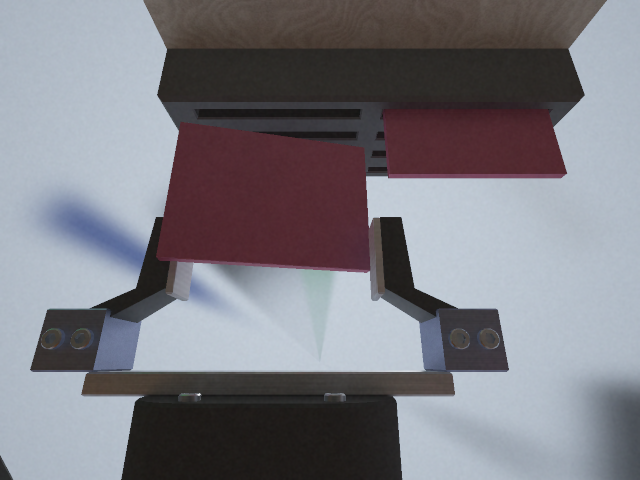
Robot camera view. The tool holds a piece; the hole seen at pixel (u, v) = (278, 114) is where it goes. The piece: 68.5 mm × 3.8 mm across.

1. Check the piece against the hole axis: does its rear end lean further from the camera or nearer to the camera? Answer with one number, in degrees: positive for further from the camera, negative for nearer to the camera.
0
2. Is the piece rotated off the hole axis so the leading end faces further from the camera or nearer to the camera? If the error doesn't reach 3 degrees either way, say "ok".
ok
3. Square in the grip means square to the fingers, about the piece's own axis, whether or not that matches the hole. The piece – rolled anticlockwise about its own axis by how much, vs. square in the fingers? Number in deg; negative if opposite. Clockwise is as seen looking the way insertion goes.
-13
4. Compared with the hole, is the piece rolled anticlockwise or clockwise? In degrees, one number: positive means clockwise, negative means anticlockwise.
+13
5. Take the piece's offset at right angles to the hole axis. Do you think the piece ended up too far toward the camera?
Yes
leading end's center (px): (277, 138)
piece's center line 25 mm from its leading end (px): (273, 196)
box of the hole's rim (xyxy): [193, 110, 360, 118]
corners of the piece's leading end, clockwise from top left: (180, 121), (364, 147), (361, 152), (182, 128)
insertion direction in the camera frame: [0.00, -0.94, 0.35]
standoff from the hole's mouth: 18.6 mm
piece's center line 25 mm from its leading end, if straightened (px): (273, 196)
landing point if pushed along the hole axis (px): (279, 99)
